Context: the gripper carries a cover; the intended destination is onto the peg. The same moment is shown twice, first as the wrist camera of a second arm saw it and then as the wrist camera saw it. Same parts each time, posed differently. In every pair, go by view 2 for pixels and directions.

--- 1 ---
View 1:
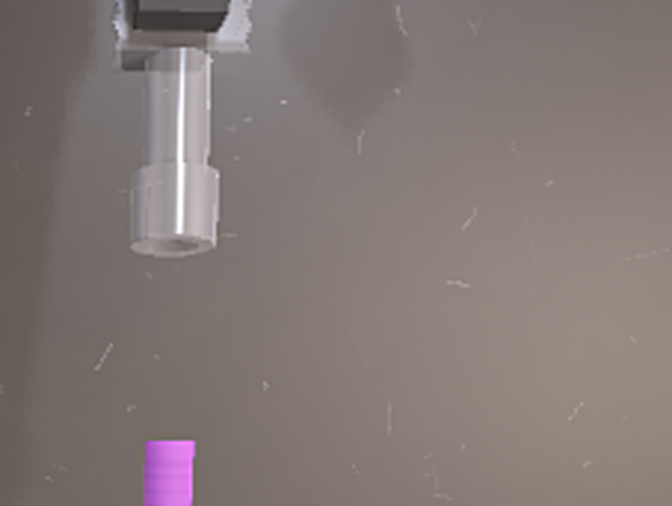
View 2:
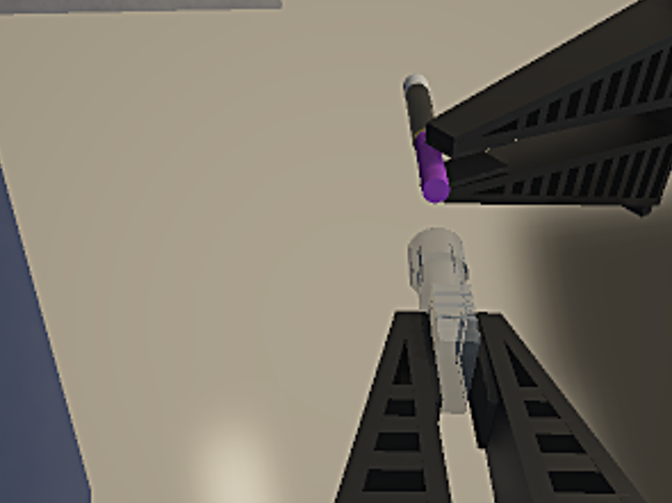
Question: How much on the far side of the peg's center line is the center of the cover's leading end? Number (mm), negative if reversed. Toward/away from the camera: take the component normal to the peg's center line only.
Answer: -0.8

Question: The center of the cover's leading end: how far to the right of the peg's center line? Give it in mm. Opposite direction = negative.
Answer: -2.8
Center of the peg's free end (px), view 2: (435, 191)
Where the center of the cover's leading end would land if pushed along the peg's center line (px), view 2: (425, 190)
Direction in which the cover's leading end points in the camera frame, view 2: [0.01, -0.63, 0.78]

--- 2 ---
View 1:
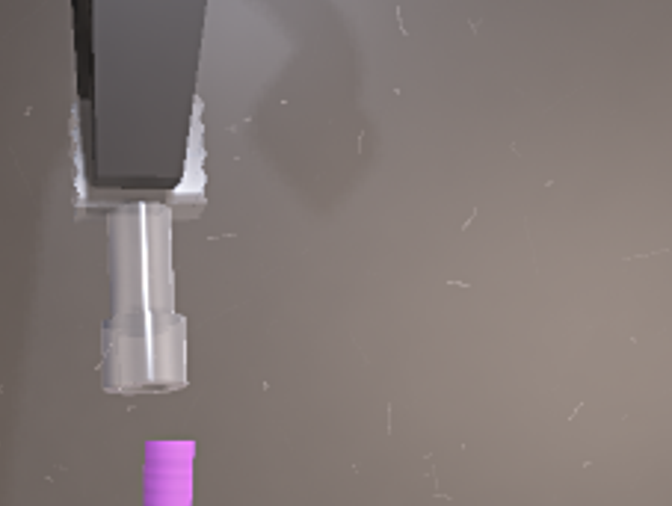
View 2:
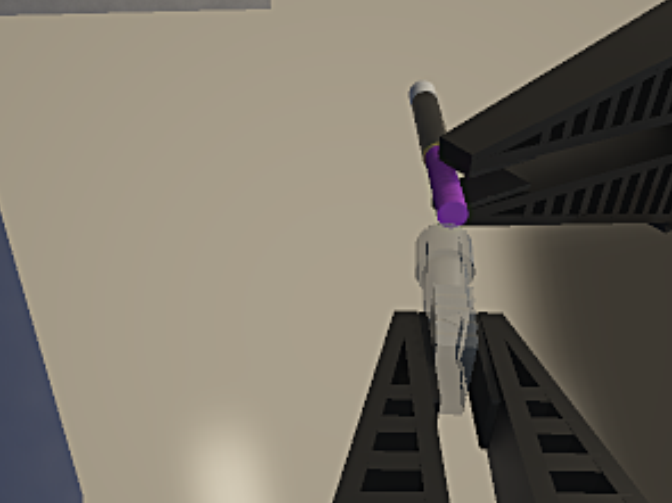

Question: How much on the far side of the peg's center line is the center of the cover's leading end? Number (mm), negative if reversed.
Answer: +2.6

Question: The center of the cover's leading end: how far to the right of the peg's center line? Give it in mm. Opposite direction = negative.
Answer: -3.7
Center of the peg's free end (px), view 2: (452, 214)
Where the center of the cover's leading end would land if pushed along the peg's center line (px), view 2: (439, 227)
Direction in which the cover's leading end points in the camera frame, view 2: [0.06, -0.67, 0.74]

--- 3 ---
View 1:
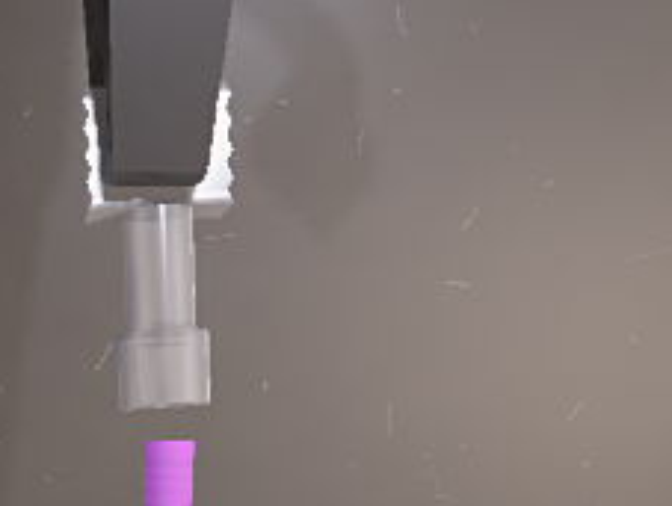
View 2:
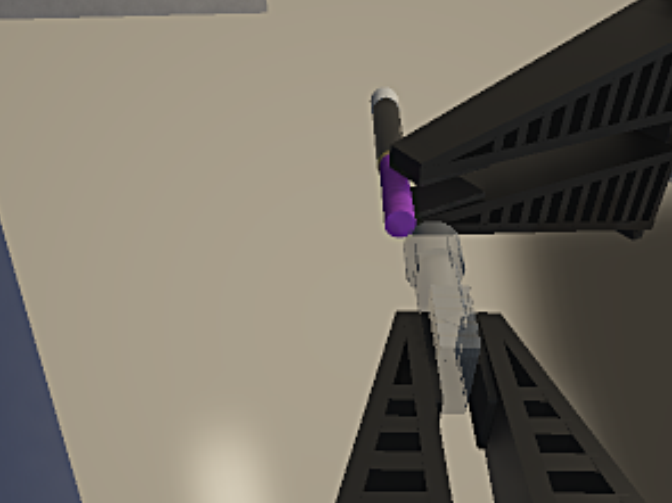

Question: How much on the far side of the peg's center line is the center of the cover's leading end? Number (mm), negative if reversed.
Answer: +3.7

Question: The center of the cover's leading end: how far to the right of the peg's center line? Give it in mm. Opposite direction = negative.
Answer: +6.5
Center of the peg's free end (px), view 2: (400, 224)
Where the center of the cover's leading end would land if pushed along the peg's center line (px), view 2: (429, 232)
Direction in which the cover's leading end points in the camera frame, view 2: [-0.02, -0.68, 0.73]
